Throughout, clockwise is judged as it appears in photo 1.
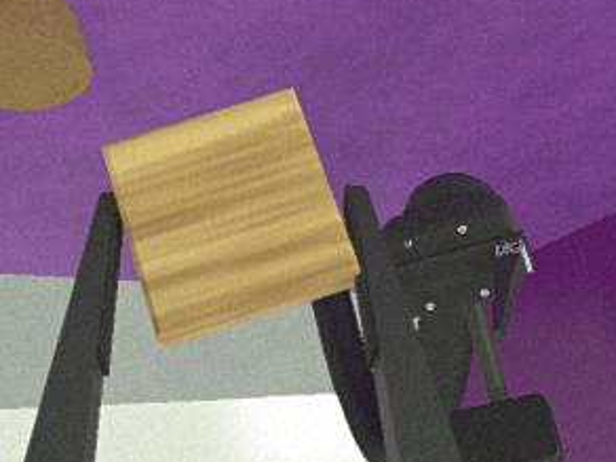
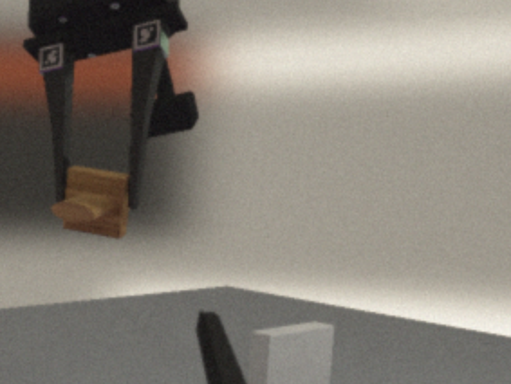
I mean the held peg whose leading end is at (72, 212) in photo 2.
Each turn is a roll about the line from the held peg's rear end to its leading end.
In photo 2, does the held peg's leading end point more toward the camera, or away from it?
toward
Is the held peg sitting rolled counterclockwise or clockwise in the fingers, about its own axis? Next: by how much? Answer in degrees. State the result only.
16° counterclockwise
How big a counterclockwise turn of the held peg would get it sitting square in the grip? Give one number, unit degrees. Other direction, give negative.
-16
